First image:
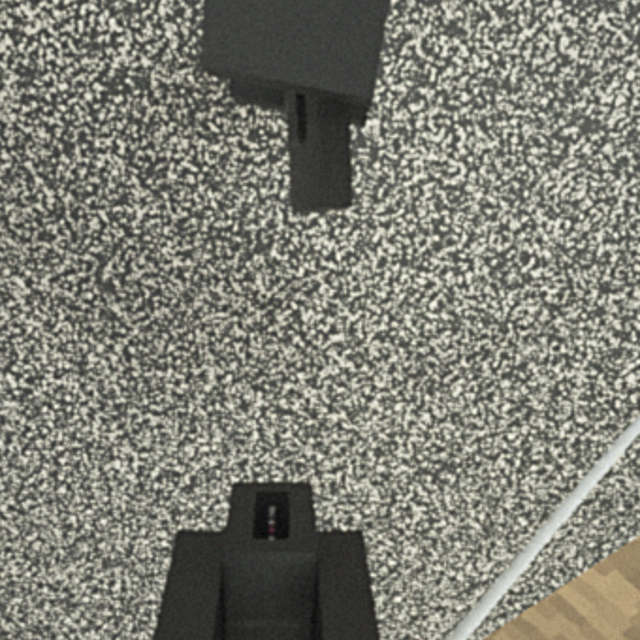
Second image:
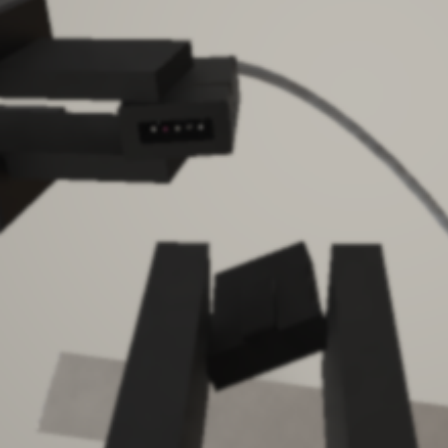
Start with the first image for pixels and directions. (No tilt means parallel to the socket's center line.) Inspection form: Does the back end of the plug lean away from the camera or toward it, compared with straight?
The back end leans 3° away from the camera.

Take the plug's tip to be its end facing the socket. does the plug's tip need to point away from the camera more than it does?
yes

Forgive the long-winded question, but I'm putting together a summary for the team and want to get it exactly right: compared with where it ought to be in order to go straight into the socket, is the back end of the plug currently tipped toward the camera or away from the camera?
Away

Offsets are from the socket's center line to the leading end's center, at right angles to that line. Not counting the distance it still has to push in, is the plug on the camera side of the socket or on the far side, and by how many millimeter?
On the far side, 19.3 mm.

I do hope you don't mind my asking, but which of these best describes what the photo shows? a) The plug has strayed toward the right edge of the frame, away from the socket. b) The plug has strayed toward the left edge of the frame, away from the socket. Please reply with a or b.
a

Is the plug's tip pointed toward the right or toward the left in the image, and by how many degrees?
Toward the right, 5°
